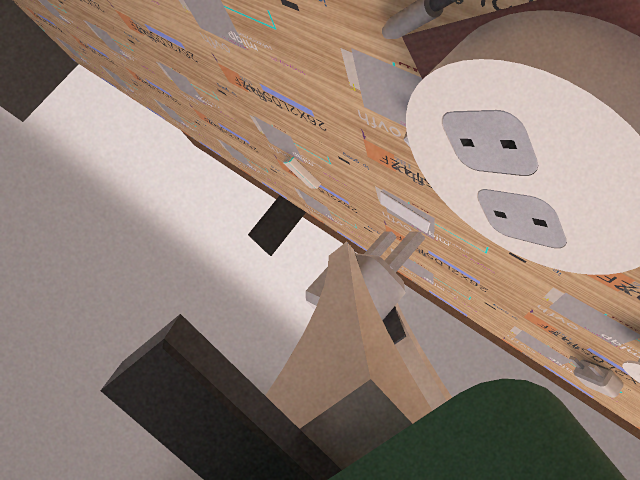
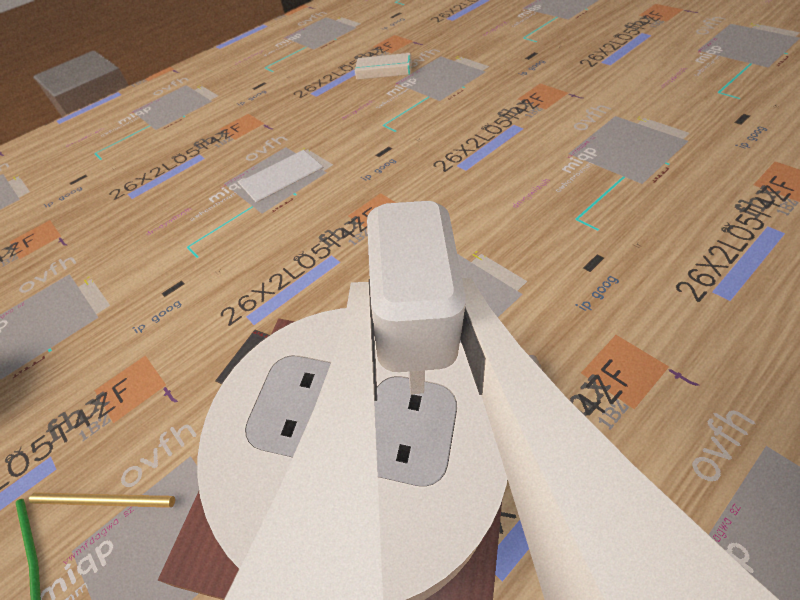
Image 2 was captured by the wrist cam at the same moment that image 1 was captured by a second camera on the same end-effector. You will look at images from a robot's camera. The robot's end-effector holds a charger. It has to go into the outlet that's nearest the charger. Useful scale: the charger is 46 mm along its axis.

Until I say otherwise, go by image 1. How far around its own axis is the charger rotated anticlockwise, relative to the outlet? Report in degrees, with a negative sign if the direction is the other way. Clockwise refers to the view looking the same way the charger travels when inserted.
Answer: 17
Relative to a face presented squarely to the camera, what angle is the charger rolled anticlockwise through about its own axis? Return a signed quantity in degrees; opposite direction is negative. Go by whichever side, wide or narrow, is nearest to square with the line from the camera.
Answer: -22
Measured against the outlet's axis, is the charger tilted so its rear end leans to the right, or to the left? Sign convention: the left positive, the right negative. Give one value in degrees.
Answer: -1
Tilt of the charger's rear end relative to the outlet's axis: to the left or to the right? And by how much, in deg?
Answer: 1° right
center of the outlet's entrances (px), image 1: (486, 143)
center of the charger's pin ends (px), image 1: (403, 233)
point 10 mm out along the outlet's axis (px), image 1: (473, 158)
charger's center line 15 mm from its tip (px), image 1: (380, 260)
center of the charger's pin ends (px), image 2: (412, 352)
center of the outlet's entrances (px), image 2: (409, 427)
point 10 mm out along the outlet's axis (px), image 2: (409, 416)
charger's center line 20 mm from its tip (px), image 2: (412, 314)
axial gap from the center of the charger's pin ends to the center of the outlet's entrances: 0.057 m
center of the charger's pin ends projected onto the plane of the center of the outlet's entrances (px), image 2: (409, 427)
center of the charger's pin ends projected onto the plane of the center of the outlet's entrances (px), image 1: (487, 143)
